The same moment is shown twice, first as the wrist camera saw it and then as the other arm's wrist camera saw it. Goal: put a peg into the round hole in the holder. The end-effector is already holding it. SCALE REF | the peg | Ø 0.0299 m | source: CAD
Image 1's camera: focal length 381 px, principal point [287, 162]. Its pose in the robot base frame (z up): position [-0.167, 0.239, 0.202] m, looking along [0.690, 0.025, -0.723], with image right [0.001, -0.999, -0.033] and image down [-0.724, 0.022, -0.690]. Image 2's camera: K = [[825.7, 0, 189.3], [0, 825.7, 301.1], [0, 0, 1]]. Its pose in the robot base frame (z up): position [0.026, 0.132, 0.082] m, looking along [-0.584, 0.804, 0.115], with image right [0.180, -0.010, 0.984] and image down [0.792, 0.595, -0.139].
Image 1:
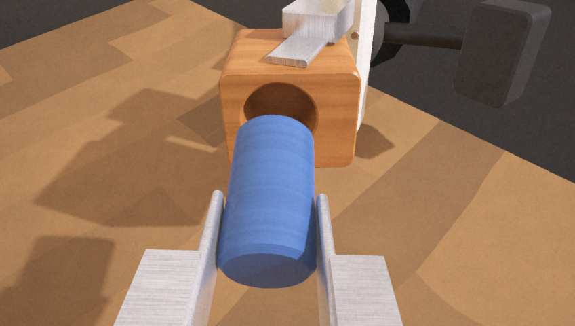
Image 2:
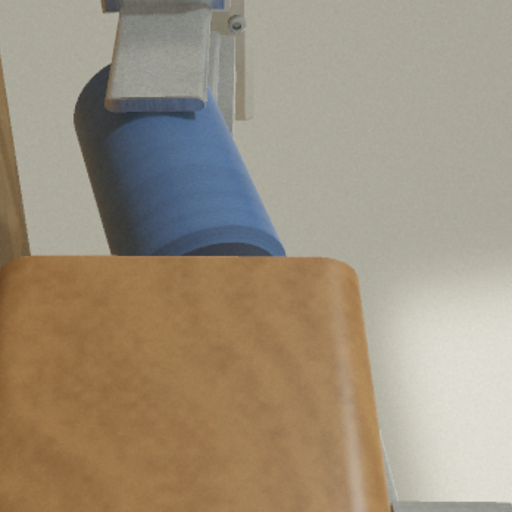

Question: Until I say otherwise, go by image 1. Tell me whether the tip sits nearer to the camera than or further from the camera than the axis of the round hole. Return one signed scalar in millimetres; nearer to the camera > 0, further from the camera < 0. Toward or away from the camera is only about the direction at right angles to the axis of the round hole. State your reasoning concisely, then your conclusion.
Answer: Image 1: tip at [274, 139], round hole at [279, 119]
Image 2: tip at [210, 293], round hole at [197, 388]
Let g be the gap along the axis, d the offset away from image 1's camera, and s the offset to the right in image 1
s ≈ -1.2 mm
In image 1 it looks 7.7 mm out along the axis: 0.48 g + 0.88 d + 0.01 s = 7.7
In image 2 it looks 16.5 mm out along the axis: 0.86 g - 0.04 d + 0.51 s = 16.5
Solving: g = 19.8 mm, d = -2.0 mm
=> 2.0
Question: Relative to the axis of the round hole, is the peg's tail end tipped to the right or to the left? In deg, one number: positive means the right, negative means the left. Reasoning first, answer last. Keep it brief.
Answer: Tip at [274, 139]
50 mm back along its center line: [266, 262]
If it were straight, that would be at [268, 234]
The difference has a component of 0.4 px to the left
At about 3.45 px/mm, that's 0.4 / 3.45 = 0.1 mm
Its tail end leans asin(0.1 / 50) = 0° that way
=> 0
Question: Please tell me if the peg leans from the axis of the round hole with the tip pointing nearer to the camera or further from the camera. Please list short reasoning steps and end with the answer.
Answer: If it were straight, the peg would be seen about 32° from end-on
It's seen about 48° from end-on
Its tail end leans 48 - 32 = 16° further from the camera, so its tip points nearer to the camera
=> nearer
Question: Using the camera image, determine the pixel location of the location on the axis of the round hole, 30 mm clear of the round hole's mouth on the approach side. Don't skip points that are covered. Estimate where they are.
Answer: [277, 158]
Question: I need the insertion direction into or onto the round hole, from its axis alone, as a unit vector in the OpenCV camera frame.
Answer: [0.01, -0.58, 0.82]
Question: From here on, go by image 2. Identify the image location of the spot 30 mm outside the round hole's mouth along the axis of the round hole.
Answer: [198, 245]
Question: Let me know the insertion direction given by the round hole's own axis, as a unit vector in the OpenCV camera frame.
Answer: [-0.01, 0.80, -0.60]
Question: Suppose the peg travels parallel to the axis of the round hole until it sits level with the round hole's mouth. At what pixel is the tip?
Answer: [211, 391]
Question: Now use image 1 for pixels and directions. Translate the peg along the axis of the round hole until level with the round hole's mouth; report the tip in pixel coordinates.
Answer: [276, 114]
